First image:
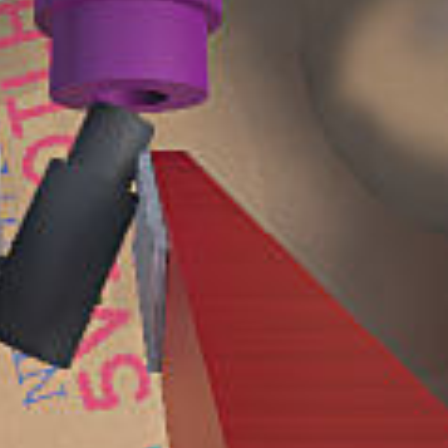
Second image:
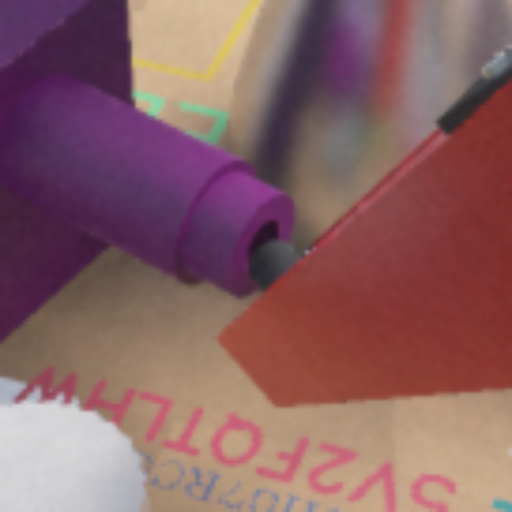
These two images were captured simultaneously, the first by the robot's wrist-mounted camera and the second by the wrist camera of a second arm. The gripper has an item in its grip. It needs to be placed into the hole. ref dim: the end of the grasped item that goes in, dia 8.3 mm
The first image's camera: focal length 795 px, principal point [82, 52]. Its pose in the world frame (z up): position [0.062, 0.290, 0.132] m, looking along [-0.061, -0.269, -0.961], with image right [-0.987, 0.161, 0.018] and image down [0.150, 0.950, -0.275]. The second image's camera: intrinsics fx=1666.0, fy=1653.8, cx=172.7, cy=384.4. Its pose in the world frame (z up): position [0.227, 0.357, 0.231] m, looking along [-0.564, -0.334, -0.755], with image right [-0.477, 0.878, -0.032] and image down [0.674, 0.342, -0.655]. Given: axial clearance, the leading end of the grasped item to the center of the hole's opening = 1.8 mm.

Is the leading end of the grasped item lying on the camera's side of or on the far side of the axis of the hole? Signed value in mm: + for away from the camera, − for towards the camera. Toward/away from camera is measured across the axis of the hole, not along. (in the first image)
1.4

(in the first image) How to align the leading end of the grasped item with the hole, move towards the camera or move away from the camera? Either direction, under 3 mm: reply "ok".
ok

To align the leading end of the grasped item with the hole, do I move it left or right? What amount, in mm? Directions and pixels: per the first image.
Right, 0.6 mm
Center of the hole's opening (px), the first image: [128, 98]
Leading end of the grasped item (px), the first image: [123, 115]
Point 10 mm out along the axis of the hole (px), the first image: [129, 183]
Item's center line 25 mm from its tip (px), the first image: [35, 316]
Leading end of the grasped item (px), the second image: [268, 259]
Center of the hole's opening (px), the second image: [262, 246]
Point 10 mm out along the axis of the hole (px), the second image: [312, 272]
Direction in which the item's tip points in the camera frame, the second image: [-0.47, -0.67, 0.57]
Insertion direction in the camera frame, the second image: [-0.79, -0.45, 0.42]
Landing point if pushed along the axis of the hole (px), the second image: [260, 254]
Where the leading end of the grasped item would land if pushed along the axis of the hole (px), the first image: [123, 100]

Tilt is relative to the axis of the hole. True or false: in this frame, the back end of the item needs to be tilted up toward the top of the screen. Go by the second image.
True

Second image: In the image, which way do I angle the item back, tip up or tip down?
Tip down
